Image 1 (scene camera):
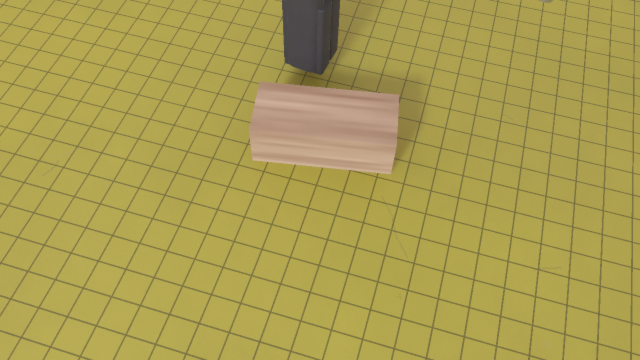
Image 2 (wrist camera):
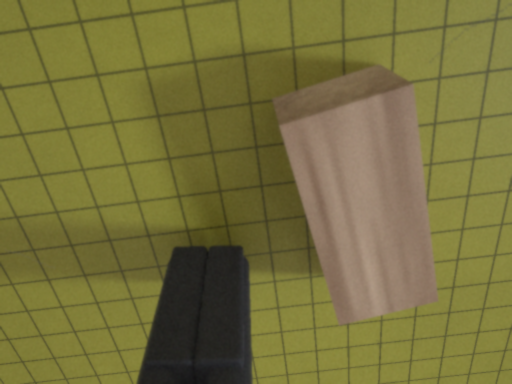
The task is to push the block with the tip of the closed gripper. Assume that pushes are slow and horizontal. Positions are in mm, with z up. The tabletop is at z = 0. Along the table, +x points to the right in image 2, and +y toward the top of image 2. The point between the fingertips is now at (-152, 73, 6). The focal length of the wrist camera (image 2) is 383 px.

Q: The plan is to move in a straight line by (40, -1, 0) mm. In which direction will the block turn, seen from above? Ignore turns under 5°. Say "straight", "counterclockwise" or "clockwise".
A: counterclockwise

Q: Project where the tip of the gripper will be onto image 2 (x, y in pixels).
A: (355, 271)
